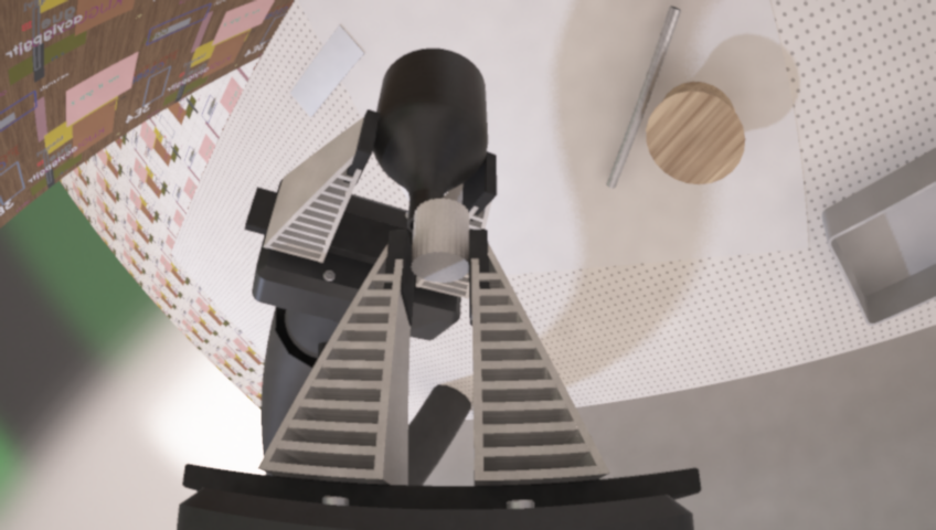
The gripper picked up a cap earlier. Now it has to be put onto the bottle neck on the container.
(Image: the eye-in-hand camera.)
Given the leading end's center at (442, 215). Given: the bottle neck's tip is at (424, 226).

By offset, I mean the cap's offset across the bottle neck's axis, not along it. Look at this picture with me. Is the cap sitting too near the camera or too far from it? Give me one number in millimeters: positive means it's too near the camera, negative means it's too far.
+8.4 mm

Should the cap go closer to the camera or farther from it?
Farther

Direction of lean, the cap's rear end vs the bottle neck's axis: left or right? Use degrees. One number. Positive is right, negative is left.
0.0
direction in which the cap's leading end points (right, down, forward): [-0.01, -0.84, 0.55]
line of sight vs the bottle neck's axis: 53.2°
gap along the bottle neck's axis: 2.1 mm
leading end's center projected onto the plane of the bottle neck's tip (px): (442, 210)
